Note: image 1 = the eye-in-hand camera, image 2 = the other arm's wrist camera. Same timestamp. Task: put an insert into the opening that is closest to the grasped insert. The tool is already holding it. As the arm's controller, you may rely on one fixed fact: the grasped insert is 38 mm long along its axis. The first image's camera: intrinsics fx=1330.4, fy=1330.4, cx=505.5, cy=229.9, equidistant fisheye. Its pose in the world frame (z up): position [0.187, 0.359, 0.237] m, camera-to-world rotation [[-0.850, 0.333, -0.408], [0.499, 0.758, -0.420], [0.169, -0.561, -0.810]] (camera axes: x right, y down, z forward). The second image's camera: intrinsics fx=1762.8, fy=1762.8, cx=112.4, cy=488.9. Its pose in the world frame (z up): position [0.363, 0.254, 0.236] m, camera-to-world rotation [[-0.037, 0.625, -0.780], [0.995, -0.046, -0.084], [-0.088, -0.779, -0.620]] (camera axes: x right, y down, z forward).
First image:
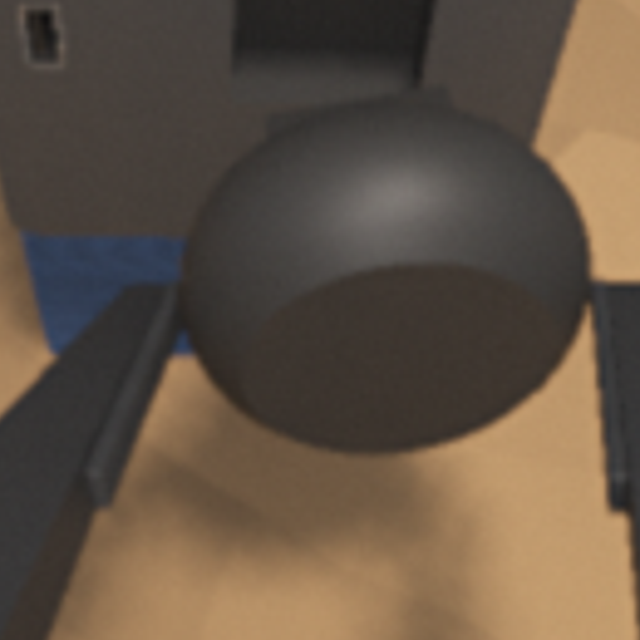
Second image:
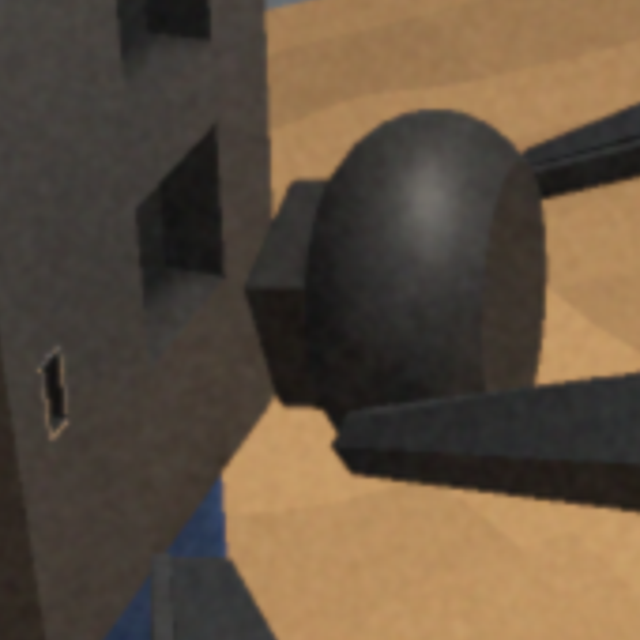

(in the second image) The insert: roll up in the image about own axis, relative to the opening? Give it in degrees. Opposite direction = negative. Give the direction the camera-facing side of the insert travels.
-11.2
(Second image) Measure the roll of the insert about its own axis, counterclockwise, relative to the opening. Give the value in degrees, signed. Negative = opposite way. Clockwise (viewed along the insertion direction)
11.2
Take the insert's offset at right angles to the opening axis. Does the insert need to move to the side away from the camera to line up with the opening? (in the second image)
No
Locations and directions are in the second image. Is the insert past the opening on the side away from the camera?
Yes
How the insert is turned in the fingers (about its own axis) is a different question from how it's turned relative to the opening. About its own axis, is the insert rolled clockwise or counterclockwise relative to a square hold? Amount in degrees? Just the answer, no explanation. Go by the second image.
Counterclockwise, 1.2 deg
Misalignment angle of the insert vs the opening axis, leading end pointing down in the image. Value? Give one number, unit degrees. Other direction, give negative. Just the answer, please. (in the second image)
8.4
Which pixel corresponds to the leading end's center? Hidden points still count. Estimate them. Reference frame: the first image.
(365, 159)
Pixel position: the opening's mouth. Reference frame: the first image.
(330, 42)
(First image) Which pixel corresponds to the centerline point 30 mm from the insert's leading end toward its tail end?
(392, 322)
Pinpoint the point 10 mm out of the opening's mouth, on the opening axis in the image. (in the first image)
(331, 94)
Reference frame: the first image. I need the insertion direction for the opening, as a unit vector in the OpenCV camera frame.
[-0.09, -0.83, 0.55]
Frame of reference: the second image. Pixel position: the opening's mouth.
(183, 245)
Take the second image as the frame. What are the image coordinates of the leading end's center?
(283, 293)
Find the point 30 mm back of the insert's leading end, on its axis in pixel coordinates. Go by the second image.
(467, 298)
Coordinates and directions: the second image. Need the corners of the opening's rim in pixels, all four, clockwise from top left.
(216, 121), (225, 277), (149, 370), (134, 209)
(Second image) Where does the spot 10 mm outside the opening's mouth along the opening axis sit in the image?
(240, 256)
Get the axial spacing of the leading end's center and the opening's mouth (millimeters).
14.5 mm
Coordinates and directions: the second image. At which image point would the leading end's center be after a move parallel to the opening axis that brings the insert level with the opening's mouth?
(201, 277)
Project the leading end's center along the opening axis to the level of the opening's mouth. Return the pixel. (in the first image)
(363, 83)
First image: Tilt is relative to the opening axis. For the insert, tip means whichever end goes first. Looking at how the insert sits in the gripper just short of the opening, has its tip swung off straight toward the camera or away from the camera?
Its tip has swung 6.9° away from the camera.
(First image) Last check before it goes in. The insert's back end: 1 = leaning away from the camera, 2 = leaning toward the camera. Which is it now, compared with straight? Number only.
2
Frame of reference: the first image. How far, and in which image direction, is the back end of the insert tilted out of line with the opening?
4.9° to the right
